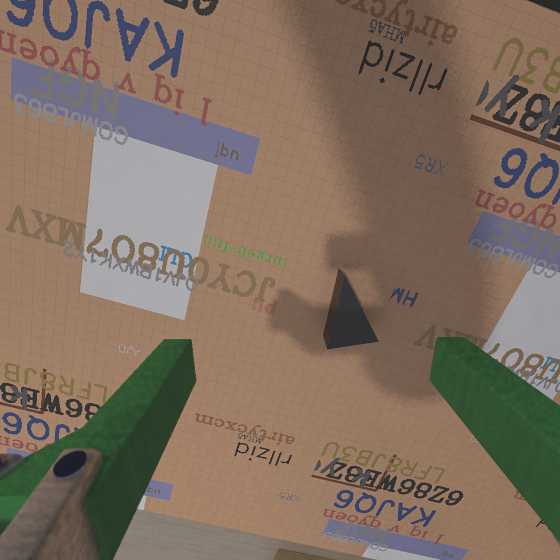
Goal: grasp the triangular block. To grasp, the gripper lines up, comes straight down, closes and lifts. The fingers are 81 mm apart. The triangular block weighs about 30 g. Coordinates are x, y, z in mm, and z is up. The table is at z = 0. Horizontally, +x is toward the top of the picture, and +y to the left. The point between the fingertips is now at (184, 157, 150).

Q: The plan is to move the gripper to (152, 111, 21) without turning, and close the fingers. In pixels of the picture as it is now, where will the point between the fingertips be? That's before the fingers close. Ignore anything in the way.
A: (351, 304)

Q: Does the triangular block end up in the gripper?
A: Yes
